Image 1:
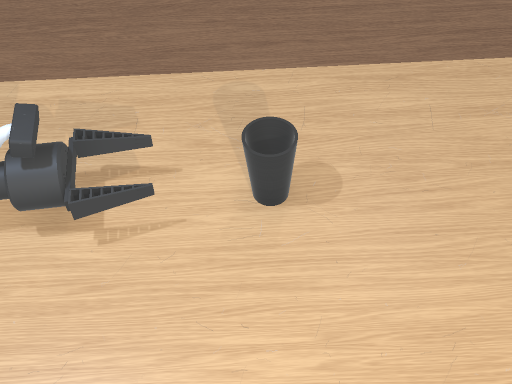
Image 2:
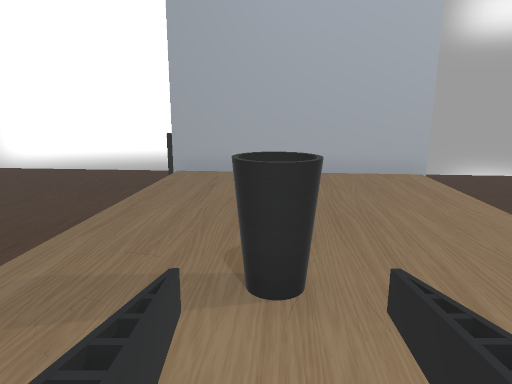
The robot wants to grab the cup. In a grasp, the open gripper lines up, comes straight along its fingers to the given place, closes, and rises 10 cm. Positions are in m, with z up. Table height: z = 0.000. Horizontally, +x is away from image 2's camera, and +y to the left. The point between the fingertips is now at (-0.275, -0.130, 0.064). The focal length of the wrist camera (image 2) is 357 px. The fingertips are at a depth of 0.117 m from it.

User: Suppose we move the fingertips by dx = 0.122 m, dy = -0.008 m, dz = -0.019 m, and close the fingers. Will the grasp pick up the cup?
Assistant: Yes

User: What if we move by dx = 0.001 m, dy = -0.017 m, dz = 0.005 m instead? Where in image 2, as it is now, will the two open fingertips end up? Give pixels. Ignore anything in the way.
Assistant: (232, 274) and (440, 274)
